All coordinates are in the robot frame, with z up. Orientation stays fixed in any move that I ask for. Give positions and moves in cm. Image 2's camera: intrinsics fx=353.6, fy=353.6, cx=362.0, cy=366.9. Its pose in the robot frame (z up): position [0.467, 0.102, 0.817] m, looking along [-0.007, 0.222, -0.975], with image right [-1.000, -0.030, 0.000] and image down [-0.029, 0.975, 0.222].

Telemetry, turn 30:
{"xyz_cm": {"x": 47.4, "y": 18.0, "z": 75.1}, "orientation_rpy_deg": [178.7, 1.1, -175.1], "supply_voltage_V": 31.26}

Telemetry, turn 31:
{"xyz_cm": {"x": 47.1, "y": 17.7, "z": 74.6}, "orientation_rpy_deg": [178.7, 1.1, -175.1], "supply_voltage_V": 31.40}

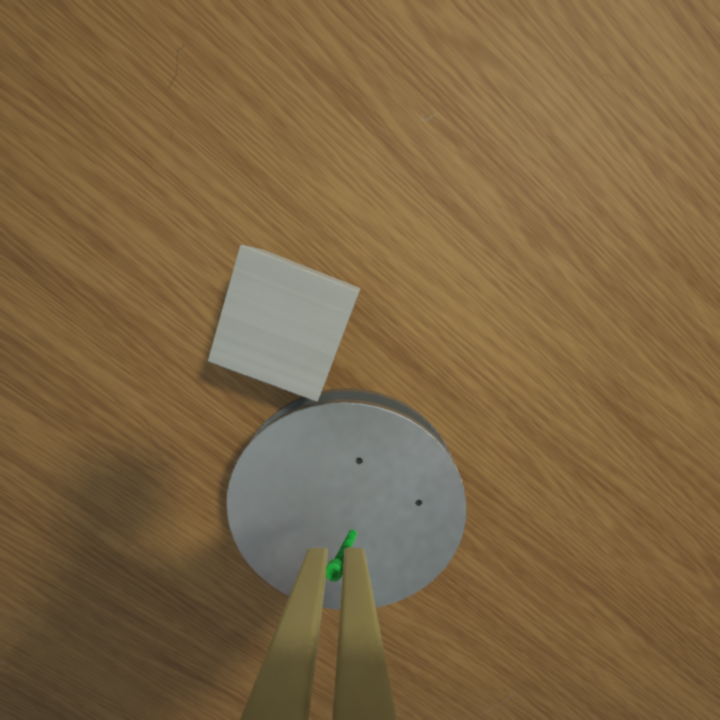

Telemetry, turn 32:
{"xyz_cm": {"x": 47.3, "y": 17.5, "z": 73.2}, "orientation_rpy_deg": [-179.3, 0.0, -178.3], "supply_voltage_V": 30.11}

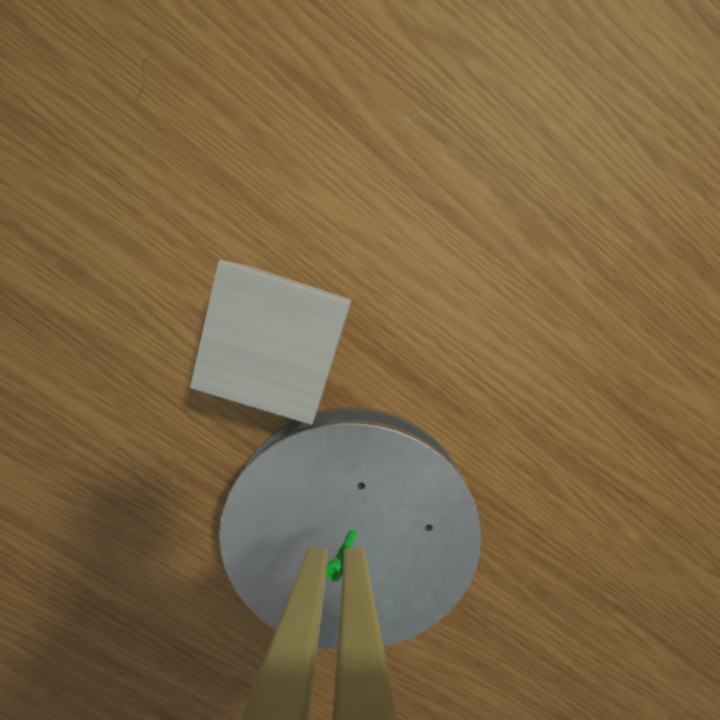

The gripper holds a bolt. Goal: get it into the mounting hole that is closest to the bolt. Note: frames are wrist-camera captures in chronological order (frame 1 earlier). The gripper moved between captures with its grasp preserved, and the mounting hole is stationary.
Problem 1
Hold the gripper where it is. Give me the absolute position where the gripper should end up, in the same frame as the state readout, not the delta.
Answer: {"x": 47.3, "y": 17.5, "z": 73.2}
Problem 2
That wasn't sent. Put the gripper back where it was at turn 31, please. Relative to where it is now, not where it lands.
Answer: {"x": -0.2, "y": 0.2, "z": 1.4}
